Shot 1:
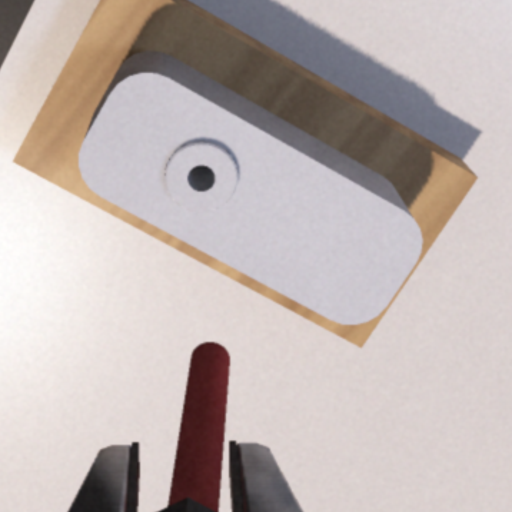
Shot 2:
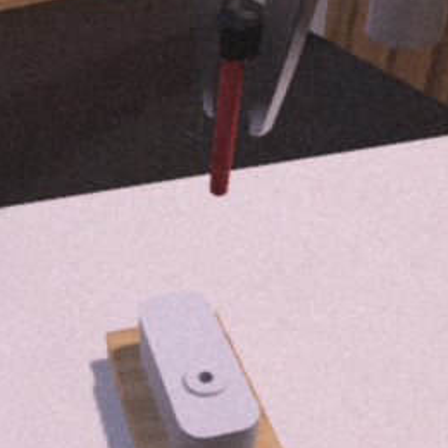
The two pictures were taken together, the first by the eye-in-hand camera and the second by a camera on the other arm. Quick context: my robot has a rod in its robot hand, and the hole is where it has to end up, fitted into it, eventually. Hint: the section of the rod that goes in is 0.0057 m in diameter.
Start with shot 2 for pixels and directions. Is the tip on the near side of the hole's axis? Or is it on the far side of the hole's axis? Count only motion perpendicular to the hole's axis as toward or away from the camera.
Far side

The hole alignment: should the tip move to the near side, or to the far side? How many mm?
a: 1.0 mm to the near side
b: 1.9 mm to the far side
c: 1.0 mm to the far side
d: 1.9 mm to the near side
d

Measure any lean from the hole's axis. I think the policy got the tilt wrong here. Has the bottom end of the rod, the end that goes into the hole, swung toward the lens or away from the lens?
away

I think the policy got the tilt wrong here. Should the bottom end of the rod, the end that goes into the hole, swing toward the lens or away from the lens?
toward

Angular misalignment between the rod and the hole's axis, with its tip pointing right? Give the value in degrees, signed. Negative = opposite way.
-3
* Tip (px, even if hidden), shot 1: (210, 357)
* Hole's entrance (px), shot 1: (201, 178)
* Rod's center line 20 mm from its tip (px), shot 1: (202, 429)
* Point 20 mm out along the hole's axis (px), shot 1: (202, 208)
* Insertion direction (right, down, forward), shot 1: [-0.02, -0.30, 0.95]
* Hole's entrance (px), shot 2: (205, 377)
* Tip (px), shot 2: (218, 192)
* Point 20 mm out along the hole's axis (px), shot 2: (207, 339)
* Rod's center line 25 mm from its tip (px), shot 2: (226, 117)
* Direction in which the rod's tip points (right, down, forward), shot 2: [-0.07, 0.67, 0.74]
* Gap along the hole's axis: 79.6 mm
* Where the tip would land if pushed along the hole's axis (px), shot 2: (209, 373)
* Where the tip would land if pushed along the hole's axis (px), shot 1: (202, 188)
